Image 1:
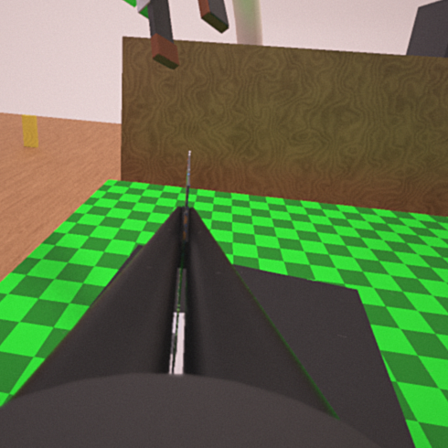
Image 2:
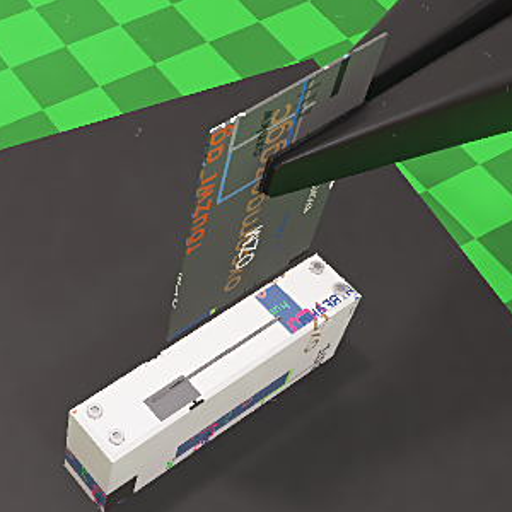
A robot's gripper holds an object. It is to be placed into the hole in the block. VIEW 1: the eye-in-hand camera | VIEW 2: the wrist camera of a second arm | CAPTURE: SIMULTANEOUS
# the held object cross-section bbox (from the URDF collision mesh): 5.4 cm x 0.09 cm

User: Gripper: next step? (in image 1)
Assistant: It's lined up and straight, so push it straight in.
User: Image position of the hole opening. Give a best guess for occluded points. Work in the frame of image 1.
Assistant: x=172, y=373
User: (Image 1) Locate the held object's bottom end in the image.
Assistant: x=176, y=323
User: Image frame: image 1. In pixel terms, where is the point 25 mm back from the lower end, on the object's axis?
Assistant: x=179, y=282
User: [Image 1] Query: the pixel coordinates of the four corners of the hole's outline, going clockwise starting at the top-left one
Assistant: x=173, y=336, x=176, y=336, x=171, y=422, x=168, y=422
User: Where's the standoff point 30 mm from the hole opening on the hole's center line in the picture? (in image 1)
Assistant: x=176, y=330
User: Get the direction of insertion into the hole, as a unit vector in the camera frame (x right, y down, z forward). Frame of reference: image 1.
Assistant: [-0.07, 0.95, 0.31]
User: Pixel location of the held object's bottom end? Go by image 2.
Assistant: x=238, y=295
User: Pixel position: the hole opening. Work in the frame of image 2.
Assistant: x=218, y=357
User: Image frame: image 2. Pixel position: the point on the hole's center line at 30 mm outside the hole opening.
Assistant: x=234, y=304
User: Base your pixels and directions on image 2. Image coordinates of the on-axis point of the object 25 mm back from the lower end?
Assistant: x=253, y=243
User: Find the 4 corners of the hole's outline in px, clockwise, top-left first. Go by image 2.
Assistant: x=152, y=398, x=277, y=315, x=281, y=319, x=155, y=401
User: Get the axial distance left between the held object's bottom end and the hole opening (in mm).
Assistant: 34.8 mm
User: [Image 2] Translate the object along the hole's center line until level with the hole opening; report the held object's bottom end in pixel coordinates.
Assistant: x=218, y=357
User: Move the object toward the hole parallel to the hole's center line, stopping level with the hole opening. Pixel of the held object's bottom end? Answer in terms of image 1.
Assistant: x=172, y=374
